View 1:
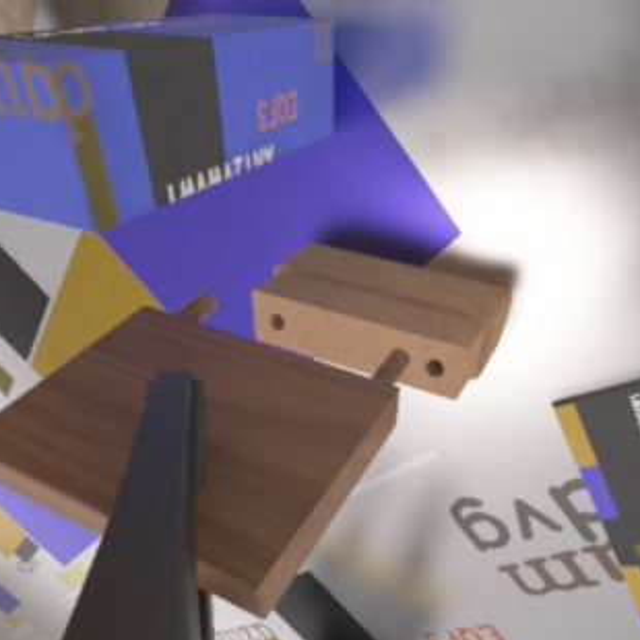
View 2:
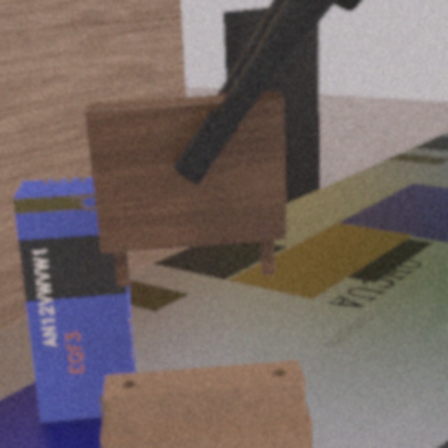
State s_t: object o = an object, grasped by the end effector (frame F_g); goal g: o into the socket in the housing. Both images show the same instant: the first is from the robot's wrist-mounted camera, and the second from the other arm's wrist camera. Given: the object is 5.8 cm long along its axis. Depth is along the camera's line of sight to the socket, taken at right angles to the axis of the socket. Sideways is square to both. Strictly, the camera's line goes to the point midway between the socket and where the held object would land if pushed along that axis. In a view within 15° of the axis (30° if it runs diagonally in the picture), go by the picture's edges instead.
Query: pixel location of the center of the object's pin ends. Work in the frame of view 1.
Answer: [299, 325]

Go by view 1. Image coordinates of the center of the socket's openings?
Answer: [351, 344]

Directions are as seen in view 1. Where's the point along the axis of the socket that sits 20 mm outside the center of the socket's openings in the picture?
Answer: [314, 381]

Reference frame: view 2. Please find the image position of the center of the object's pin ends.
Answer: [196, 279]

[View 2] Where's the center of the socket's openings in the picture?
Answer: [203, 378]

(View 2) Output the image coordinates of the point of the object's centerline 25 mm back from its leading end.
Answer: [191, 206]

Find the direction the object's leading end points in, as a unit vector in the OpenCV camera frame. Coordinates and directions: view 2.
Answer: [0.04, 0.92, 0.39]

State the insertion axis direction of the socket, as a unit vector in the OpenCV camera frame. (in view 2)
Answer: [0.04, 0.95, 0.30]

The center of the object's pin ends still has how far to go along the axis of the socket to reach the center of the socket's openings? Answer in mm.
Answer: 26.4 mm

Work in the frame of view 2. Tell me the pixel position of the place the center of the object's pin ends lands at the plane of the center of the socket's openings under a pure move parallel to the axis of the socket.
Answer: [200, 354]

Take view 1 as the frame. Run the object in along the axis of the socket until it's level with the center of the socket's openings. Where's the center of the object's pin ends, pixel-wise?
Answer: [354, 279]

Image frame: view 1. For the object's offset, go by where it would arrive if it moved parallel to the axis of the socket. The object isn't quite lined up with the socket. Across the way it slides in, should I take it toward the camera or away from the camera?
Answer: away

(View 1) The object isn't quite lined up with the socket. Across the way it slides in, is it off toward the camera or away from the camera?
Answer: toward

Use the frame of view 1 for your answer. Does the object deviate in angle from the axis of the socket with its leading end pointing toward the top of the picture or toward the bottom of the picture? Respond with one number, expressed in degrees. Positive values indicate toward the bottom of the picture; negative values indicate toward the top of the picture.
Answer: -3

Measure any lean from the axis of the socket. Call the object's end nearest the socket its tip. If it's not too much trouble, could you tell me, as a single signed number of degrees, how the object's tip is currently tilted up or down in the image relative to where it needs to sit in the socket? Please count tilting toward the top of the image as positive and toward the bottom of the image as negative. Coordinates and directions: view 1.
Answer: +3°

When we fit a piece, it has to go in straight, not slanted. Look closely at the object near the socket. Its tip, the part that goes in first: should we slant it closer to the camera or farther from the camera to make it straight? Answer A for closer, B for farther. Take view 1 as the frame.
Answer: B

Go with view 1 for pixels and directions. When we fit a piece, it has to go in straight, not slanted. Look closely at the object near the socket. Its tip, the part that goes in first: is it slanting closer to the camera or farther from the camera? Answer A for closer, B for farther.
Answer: A
